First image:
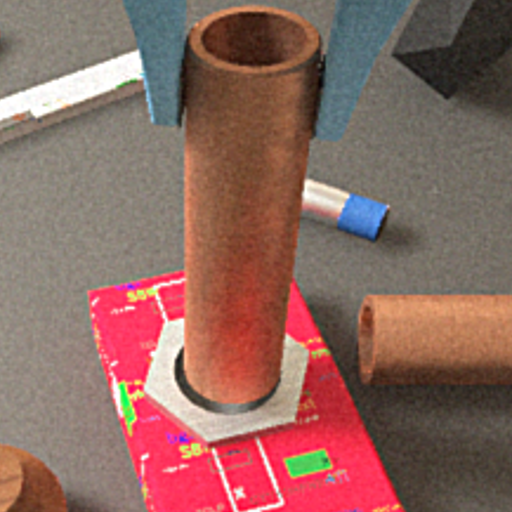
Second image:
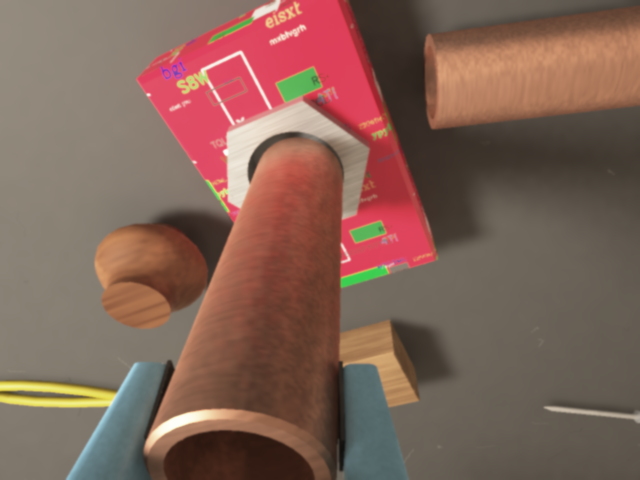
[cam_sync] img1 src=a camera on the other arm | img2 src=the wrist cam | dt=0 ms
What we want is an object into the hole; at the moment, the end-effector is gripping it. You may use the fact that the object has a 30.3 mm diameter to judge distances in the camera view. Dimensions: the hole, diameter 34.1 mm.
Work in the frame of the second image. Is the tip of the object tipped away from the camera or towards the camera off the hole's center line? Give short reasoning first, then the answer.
If it were straight, the object would be seen about 31° from end-on
It's seen about 26° from end-on
Its back end leans 31 - 26 = 5° towards the camera, so its tip points away from the camera
=> Away

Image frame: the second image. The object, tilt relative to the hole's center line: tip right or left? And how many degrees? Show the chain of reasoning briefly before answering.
Tip at (299, 179)
50 mm back along its center line: (282, 262)
If it were straight, that would be at (289, 277)
The difference has a component of 8.3 px left
At about 3.83 px/mm, that's 8.3 / 3.83 = 2.2 mm
Its back end leans asin(2.2 / 50) = 3° that way, so its tip points right
=> 3 deg right

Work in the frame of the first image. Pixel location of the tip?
(232, 367)

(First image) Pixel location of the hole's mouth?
(227, 370)

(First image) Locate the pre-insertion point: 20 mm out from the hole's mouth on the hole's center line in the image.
(231, 330)

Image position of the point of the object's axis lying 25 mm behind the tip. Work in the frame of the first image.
(236, 309)

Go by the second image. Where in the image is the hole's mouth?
(295, 176)

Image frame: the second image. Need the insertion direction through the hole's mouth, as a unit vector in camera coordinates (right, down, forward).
[0.02, -0.63, 0.78]

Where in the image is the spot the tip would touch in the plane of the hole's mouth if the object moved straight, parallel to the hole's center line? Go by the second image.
(299, 176)

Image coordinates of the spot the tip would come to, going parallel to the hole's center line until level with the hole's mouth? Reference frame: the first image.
(232, 370)
